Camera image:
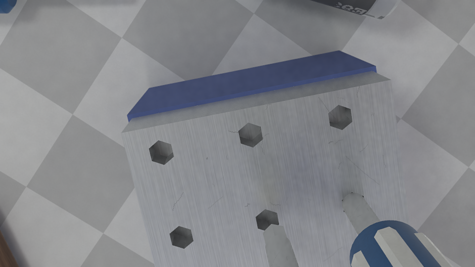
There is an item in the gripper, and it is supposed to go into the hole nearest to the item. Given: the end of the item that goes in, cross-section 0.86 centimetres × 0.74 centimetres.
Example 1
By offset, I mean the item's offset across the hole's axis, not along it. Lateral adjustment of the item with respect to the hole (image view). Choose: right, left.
Left

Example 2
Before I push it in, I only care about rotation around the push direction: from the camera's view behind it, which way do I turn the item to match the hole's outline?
Clockwise

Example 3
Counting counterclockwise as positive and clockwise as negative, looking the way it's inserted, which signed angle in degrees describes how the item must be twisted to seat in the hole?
-6°

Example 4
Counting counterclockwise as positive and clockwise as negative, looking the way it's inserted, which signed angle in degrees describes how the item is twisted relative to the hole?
6°
